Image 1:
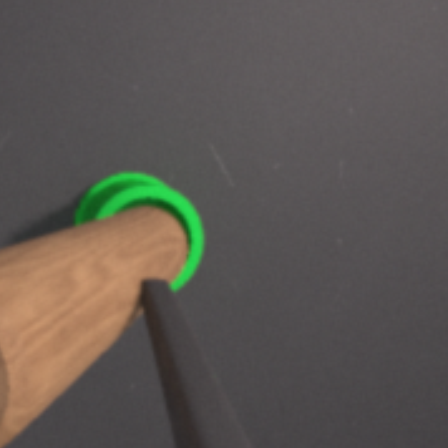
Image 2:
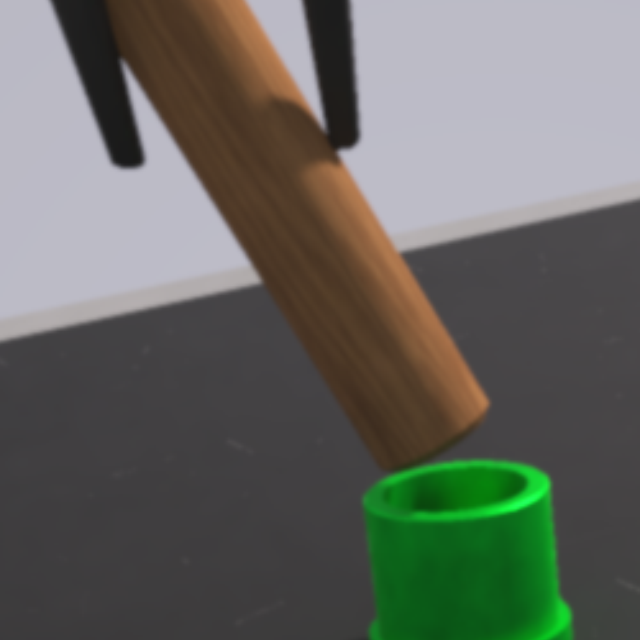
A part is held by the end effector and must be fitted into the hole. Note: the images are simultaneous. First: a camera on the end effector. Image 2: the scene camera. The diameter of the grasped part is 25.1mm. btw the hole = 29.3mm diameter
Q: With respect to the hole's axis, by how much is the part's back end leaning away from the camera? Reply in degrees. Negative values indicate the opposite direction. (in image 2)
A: 3

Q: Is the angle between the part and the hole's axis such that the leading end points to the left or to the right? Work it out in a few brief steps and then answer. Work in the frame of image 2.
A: Leading end at (438, 443)
50 mm back along its center line: (303, 222)
If it were straight, that would be at (411, 188)
The difference has a component of 112.3 px to the left
At about 5.3 px/mm, that's 112.3 / 5.3 = 21.2 mm
Its back end leans asin(21.2 / 50) = 25° that way, so its leading end points to the right
Final answer: right

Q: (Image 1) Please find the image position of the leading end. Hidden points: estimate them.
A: (147, 248)

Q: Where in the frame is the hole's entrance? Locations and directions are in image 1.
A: (147, 243)

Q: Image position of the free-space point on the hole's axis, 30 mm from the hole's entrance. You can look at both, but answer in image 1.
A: (171, 261)

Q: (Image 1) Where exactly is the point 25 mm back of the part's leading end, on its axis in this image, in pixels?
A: (126, 261)

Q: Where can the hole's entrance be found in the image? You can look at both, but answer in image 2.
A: (455, 488)

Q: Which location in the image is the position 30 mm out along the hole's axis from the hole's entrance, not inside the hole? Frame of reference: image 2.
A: (440, 341)

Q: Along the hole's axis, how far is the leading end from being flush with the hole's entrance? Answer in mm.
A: 9.6 mm

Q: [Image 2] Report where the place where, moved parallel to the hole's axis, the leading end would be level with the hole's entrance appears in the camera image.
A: (443, 489)

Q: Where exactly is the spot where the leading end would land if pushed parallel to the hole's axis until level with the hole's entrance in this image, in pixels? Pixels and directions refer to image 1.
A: (140, 242)
